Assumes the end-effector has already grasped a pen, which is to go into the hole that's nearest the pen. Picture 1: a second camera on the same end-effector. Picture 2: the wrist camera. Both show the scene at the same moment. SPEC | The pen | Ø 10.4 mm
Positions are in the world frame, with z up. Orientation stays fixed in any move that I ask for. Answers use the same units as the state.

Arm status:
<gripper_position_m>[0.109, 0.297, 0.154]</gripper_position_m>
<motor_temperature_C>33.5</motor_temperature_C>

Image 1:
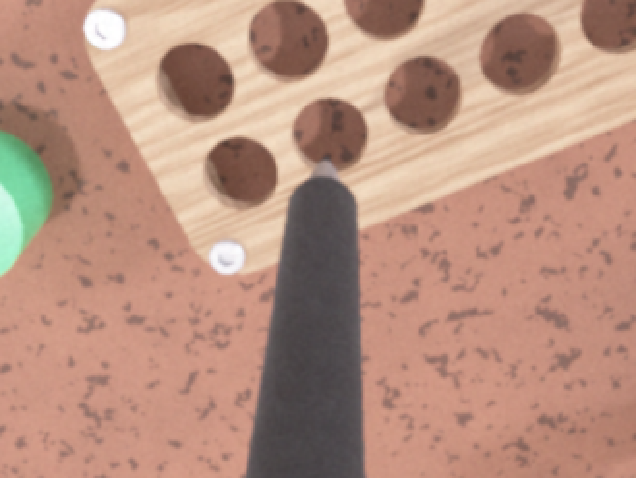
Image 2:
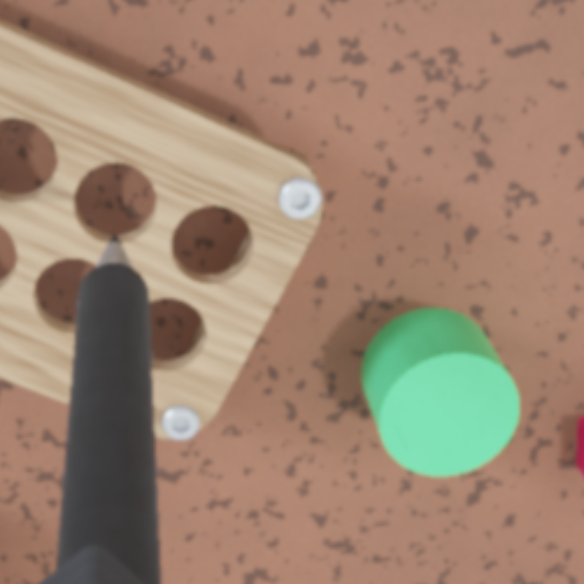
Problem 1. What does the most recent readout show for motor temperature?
33.5 C
